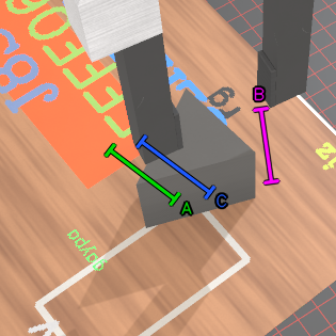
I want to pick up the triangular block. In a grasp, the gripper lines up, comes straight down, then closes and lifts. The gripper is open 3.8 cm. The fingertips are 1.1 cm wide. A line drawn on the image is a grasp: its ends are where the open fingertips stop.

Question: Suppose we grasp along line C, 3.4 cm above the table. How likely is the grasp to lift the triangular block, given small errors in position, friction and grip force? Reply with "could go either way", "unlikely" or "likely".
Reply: likely
